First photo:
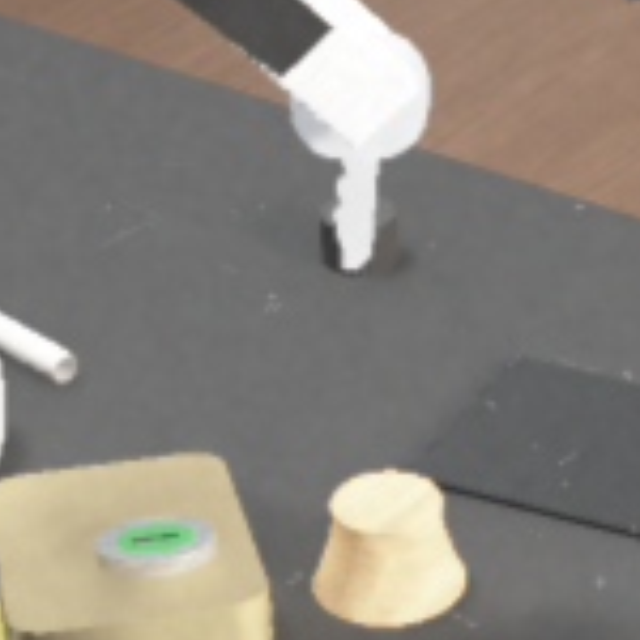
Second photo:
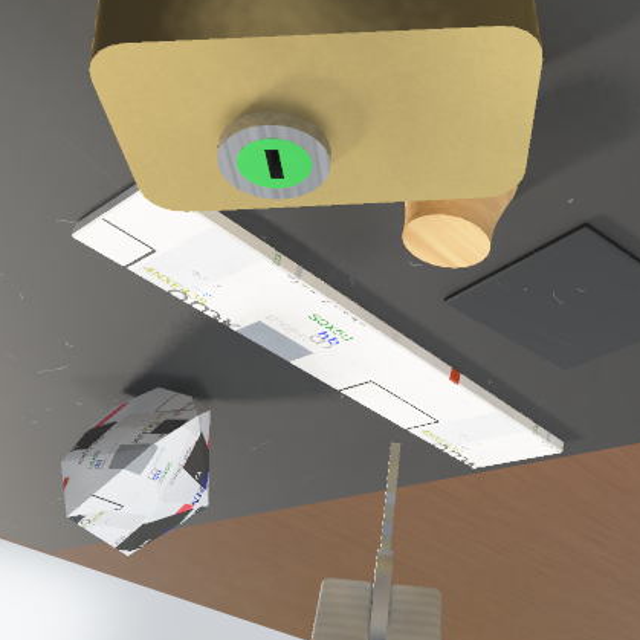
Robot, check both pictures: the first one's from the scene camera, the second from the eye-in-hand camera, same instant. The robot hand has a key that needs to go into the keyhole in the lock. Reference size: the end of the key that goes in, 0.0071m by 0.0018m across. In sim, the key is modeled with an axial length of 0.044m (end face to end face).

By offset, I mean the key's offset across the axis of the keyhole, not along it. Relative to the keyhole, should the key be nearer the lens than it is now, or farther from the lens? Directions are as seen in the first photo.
Nearer
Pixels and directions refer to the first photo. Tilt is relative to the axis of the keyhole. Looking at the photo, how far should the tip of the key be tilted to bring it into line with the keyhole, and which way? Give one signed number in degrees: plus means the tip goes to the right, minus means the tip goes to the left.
7°
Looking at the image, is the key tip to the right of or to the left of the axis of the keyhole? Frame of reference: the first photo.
Right
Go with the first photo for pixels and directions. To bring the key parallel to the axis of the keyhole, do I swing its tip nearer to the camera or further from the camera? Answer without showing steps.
Nearer
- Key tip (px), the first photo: (349, 267)
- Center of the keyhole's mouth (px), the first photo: (155, 538)
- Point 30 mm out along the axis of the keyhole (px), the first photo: (138, 371)
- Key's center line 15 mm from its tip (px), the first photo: (354, 188)
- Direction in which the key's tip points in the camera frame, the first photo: [-0.15, 0.90, 0.41]
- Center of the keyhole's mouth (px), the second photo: (274, 164)
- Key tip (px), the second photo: (395, 444)
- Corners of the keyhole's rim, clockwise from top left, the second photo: (264, 149), (278, 149), (284, 178), (270, 178)
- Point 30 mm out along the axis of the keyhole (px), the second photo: (272, 312)
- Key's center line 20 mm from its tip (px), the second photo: (385, 546)
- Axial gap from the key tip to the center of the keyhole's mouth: 38.0 mm
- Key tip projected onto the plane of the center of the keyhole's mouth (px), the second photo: (387, 279)
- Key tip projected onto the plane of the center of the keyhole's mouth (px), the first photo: (364, 468)
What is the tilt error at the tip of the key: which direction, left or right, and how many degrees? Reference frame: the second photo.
Right, 8°
